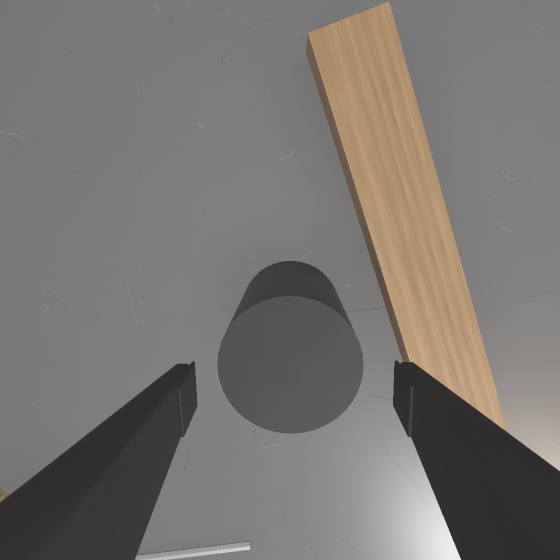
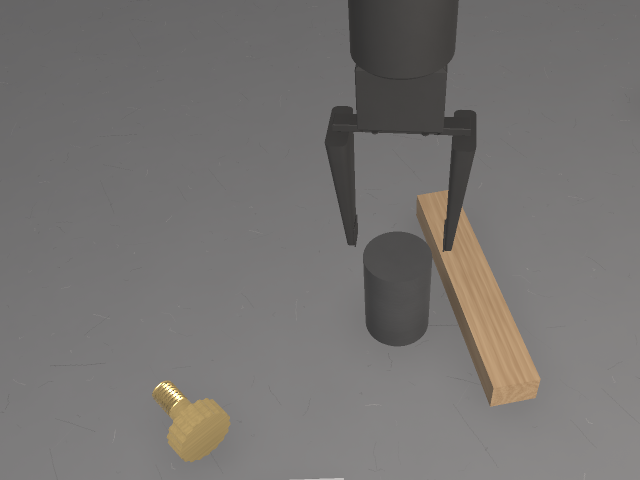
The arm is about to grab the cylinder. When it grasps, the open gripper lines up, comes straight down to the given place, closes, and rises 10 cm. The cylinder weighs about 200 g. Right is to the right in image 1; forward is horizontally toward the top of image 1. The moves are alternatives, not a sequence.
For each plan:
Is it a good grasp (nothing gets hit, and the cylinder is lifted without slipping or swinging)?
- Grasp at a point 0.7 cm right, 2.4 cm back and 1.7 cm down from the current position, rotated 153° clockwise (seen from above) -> No
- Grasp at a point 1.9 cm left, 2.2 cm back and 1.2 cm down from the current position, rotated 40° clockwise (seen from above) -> No
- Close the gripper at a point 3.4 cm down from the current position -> Yes
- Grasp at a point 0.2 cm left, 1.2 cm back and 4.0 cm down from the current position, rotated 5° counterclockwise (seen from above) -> Yes
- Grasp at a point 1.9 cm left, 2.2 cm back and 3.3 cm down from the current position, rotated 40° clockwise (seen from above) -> No
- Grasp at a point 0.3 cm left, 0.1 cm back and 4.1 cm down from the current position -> Yes
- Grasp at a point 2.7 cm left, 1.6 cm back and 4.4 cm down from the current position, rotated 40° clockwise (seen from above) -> No
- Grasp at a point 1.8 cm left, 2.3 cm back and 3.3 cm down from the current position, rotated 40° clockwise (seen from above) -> No
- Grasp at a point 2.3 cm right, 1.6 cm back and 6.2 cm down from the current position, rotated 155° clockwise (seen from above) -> No
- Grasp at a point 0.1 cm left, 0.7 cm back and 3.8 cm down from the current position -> Yes
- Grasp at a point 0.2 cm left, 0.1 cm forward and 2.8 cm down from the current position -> Yes
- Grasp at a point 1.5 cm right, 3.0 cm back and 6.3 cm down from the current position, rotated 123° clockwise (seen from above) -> No
